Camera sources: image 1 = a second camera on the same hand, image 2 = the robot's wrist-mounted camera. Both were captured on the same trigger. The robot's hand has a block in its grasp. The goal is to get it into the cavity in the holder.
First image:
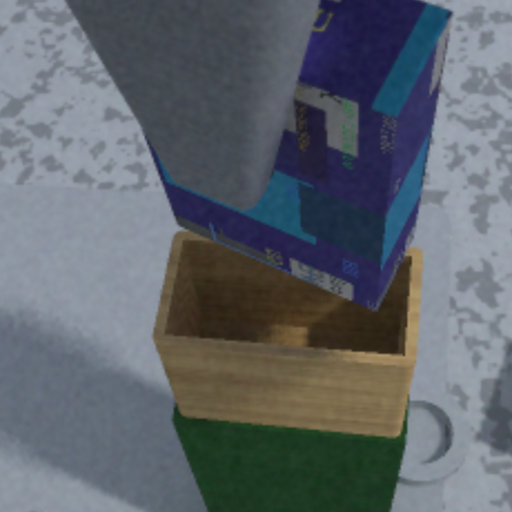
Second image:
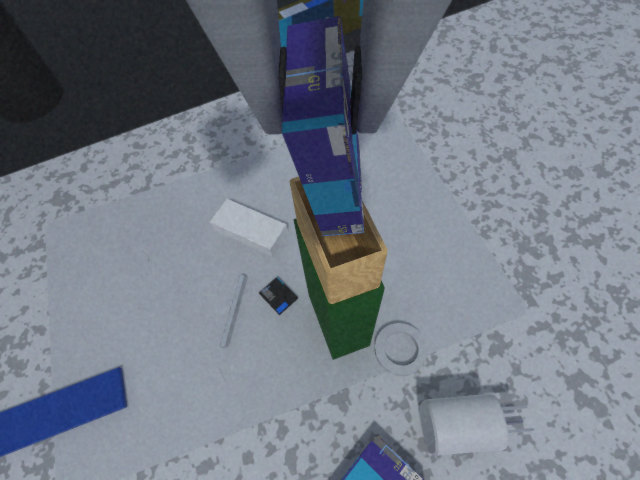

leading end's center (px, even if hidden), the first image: (293, 232)
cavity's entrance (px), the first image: (289, 295)
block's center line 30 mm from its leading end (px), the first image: (283, 139)
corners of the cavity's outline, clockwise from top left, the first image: (183, 239), (411, 256), (404, 355), (163, 334)
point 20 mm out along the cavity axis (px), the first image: (285, 236)
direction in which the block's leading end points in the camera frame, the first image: [0.10, 0.29, 0.95]
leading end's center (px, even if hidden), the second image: (342, 190)
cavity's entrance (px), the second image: (335, 214)
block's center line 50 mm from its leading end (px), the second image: (318, 92)
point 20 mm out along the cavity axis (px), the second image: (335, 186)
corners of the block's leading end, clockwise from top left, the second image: (323, 152), (358, 148), (363, 232), (324, 235)
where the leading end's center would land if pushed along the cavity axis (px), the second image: (342, 214)
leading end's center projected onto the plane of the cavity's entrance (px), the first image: (296, 284)

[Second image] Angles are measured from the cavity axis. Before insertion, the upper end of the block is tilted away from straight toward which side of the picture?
Left

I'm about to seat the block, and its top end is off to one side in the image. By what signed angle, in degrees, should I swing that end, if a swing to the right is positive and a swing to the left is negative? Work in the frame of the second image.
8°

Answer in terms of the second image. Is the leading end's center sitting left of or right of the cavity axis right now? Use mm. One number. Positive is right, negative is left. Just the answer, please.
3

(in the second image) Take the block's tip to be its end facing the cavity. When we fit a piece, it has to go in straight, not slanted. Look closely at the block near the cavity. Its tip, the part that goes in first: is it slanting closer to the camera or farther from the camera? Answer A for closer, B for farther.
B

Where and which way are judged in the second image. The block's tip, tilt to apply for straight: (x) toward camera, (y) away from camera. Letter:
x

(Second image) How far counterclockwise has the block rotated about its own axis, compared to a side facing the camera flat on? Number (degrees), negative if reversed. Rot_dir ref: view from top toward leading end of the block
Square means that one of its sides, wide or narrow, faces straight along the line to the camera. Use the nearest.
-10

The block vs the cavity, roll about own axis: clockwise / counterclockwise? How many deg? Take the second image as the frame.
clockwise, 20°

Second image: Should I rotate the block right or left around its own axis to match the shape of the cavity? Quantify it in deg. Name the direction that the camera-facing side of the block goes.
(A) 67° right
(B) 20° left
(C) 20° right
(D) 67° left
C

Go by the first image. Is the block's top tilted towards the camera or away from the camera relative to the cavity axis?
towards

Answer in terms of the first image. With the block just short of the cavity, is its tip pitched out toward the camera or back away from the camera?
Back away from the camera

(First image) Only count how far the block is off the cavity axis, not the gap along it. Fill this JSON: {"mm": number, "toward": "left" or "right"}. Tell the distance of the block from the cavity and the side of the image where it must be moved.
{"mm": 2, "toward": "left"}
